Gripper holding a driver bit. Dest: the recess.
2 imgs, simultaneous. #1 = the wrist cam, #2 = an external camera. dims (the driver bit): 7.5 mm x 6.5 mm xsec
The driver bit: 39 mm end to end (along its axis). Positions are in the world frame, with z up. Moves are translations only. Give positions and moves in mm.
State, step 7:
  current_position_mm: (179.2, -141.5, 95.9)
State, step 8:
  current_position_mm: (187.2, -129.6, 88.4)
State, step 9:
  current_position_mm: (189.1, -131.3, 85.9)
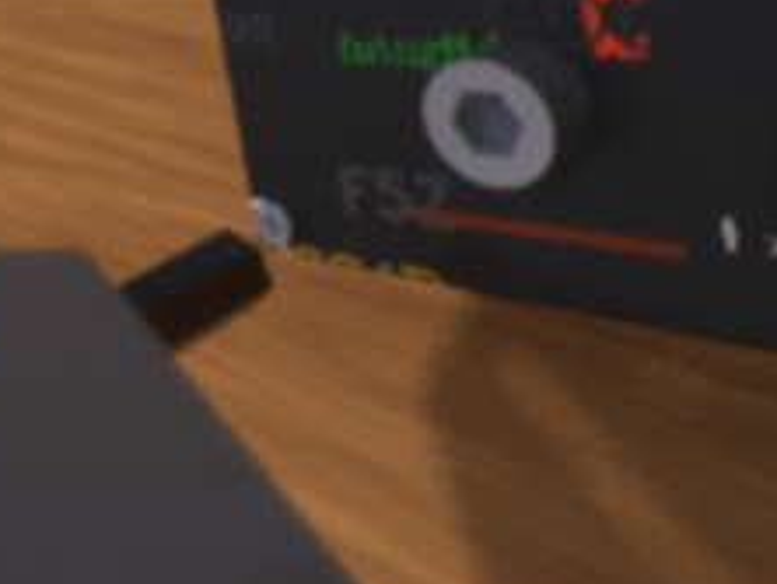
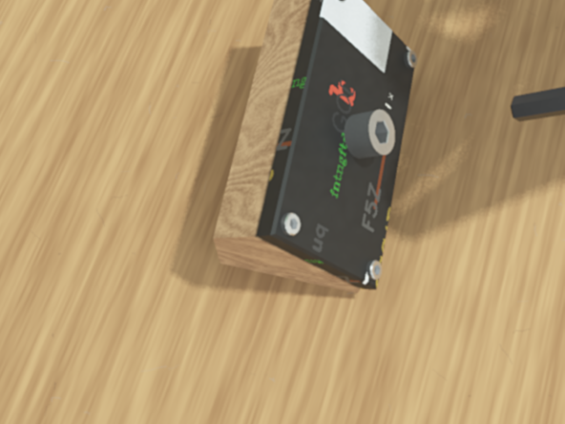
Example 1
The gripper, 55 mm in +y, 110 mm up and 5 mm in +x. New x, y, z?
(194.1, -76.3, 195.9)
